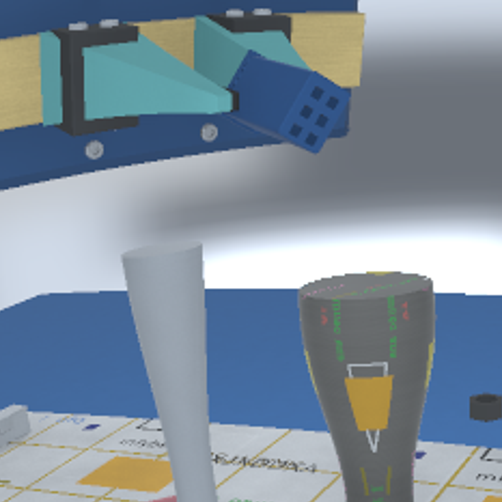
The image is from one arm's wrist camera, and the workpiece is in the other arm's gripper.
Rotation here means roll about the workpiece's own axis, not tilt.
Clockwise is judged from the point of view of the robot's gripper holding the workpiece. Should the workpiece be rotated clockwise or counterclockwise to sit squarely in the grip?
Clockwise
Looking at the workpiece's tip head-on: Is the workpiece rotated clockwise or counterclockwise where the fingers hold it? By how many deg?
Clockwise, 31.1°
